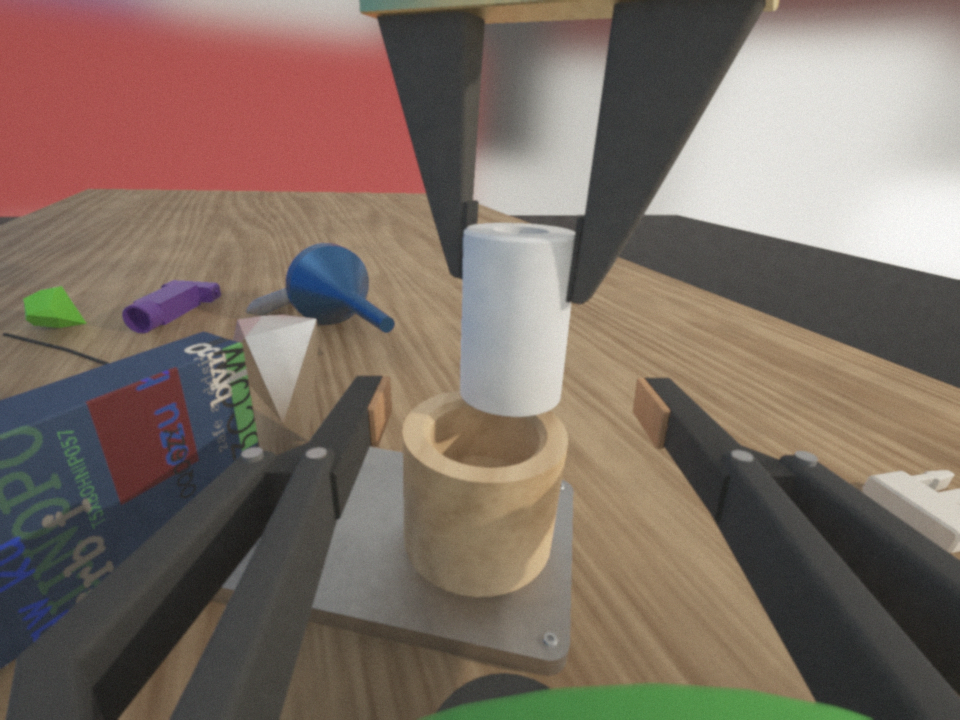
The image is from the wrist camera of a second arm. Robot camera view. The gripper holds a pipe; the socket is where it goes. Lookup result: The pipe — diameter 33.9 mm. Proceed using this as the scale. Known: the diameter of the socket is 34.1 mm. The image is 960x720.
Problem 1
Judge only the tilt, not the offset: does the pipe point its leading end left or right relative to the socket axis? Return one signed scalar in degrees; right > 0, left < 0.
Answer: 1
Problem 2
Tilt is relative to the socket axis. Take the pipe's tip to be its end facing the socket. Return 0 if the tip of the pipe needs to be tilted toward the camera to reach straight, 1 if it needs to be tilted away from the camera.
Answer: 1
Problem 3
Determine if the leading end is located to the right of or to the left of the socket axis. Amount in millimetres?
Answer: 7 mm right
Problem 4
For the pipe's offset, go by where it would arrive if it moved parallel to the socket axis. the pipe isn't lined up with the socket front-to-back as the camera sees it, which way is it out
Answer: back, away from the camera
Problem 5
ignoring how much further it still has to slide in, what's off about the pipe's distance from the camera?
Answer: it's too far
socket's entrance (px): [485, 428]
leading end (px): [509, 391]
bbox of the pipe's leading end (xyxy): [460, 371, 559, 416]
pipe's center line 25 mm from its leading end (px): [514, 321]
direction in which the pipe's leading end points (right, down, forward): [-0.04, 0.92, 0.38]
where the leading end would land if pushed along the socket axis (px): [509, 400]
